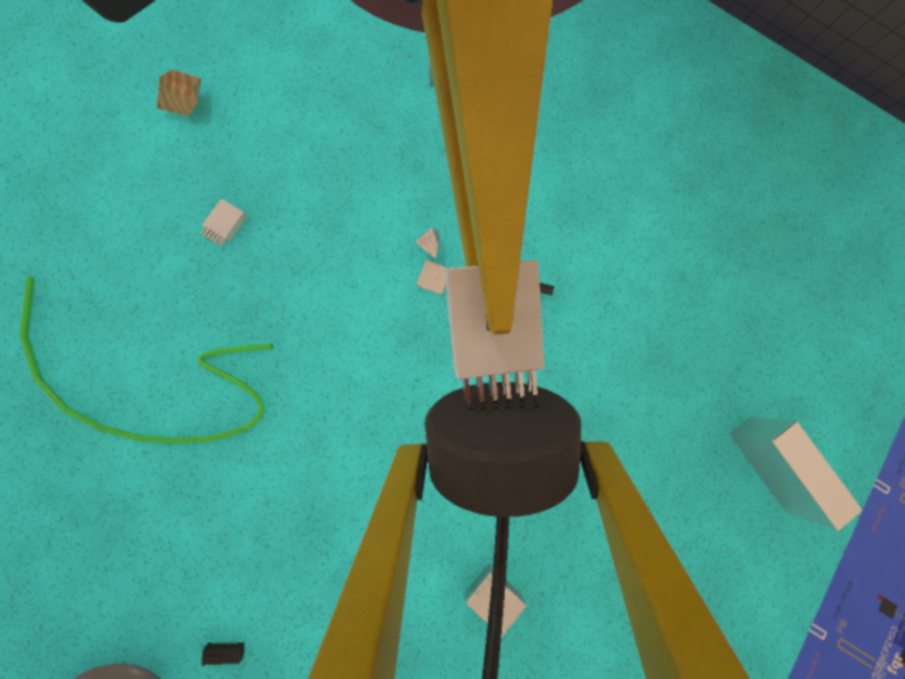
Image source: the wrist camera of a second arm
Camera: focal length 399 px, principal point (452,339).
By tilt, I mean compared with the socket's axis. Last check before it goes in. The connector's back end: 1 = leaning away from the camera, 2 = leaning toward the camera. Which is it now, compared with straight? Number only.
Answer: 1
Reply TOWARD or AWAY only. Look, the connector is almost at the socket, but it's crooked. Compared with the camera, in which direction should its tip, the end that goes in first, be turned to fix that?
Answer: AWAY
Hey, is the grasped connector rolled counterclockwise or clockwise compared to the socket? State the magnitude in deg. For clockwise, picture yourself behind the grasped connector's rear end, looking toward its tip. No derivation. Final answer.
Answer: 11 degrees counterclockwise
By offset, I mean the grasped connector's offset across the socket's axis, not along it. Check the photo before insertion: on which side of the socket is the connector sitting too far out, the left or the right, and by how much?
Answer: The left, 0.7 mm
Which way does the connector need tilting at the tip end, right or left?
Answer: Left
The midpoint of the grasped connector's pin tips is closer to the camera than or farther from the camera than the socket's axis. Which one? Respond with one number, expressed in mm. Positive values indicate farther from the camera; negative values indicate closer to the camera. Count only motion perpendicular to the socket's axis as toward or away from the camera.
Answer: -3.9
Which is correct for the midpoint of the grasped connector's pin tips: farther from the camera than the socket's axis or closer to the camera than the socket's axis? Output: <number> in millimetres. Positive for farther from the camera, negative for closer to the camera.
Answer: -3.9
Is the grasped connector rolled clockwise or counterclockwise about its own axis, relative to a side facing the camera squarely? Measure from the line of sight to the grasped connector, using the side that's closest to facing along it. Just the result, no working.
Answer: Counterclockwise
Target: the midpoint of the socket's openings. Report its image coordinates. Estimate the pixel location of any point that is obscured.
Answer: (503,404)
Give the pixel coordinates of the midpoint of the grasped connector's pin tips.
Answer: (500,396)
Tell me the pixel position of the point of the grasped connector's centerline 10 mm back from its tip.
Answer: (497,359)
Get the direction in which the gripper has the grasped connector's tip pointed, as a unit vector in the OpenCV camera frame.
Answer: [0.10, 0.98, 0.18]
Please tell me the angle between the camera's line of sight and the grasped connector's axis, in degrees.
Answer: 71
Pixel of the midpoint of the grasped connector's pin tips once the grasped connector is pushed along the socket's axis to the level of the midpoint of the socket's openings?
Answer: (500,410)
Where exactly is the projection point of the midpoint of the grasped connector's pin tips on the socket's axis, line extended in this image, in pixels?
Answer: (502,390)
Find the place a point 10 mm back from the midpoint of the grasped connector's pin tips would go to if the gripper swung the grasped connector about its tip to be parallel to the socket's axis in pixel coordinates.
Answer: (499,360)
